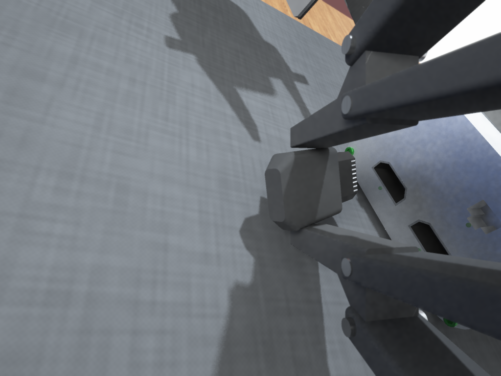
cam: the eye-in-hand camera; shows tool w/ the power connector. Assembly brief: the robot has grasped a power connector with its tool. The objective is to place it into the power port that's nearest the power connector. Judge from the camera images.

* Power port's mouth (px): (390, 180)
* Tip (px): (349, 175)
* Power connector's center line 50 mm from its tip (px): (279, 194)
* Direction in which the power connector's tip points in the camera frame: [0.71, -0.16, 0.68]
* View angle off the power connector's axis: 29 degrees
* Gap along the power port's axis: 32.9 mm
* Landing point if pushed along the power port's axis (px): (388, 177)
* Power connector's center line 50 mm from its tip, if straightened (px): (264, 169)
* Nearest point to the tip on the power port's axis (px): (350, 178)
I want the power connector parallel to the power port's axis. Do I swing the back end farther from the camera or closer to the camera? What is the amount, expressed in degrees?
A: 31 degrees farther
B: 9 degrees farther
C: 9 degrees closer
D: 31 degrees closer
B
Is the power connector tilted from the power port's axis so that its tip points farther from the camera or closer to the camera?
Farther
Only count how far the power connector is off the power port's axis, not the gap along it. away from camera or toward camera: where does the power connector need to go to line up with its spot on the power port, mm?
toward camera, 1.1 mm
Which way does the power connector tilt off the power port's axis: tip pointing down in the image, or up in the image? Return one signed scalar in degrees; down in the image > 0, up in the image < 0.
-10
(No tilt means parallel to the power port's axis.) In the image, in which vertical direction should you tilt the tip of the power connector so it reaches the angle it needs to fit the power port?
Down
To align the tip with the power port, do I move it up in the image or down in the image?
Down
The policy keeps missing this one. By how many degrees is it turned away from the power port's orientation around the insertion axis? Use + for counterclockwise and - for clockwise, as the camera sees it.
-35°
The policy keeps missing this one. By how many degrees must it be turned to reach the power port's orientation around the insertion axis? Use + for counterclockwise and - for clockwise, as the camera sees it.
35°
